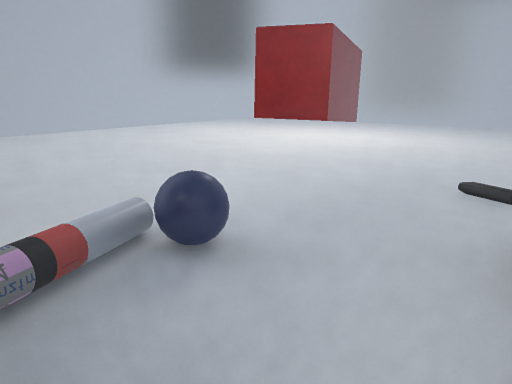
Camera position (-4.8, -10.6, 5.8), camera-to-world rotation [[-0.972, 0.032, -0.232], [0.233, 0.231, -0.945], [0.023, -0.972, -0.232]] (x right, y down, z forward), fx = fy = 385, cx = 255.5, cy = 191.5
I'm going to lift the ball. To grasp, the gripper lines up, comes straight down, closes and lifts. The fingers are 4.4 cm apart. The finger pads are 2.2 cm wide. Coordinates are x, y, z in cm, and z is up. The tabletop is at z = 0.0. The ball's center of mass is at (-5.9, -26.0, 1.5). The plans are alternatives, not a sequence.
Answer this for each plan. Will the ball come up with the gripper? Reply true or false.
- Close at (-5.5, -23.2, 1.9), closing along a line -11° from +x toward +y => false
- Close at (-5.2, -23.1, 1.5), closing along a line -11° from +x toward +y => false
